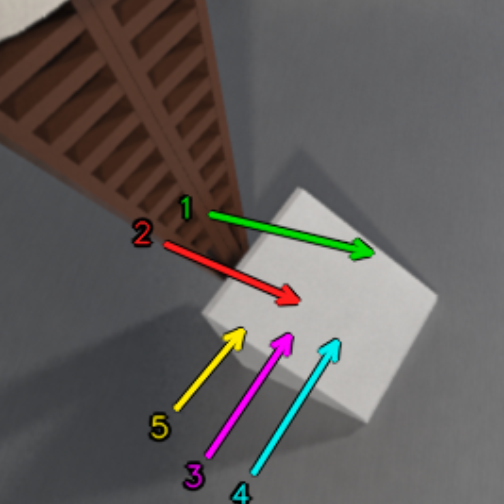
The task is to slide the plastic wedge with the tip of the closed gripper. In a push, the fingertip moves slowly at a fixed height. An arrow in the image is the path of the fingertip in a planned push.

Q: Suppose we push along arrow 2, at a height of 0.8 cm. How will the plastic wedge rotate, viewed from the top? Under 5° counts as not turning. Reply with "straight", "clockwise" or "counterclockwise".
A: straight
